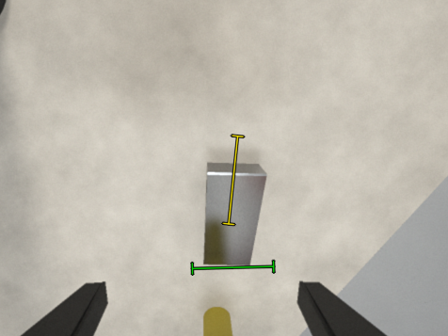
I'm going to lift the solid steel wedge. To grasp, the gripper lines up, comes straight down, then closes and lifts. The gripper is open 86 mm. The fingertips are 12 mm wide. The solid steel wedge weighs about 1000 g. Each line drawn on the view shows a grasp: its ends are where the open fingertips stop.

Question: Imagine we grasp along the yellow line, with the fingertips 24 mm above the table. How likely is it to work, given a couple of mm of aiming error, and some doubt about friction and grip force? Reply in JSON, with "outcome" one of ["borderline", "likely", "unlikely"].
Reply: {"outcome": "unlikely"}
